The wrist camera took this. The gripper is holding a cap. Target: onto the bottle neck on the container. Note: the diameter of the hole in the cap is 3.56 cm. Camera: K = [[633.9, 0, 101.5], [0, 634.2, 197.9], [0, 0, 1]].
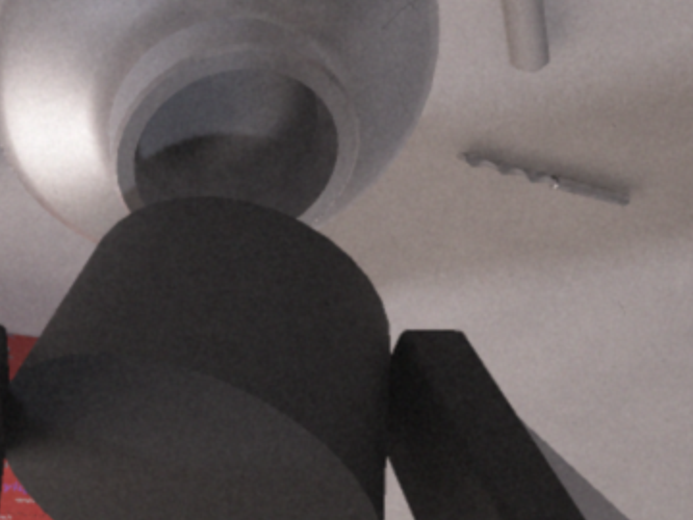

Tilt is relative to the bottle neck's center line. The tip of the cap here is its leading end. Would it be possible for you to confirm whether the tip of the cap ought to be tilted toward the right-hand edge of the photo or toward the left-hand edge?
It ought to be tilted toward the left-hand edge.
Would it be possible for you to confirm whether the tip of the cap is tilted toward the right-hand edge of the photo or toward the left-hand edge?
It is tilted toward the right-hand edge.
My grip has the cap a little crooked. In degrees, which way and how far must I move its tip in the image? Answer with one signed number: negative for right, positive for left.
22°
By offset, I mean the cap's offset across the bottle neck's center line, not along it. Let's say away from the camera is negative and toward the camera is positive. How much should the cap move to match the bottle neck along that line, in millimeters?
+14 mm
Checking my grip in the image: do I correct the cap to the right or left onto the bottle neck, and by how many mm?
Right, 7 mm
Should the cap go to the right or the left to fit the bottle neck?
It should go to the right.
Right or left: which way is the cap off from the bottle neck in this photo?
It's off to the left.
